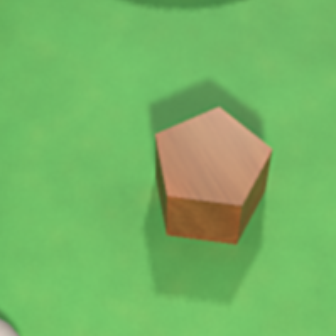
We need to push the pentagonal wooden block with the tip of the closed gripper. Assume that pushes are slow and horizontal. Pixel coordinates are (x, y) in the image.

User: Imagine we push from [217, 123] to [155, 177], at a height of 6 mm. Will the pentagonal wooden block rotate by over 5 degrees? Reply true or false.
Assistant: true
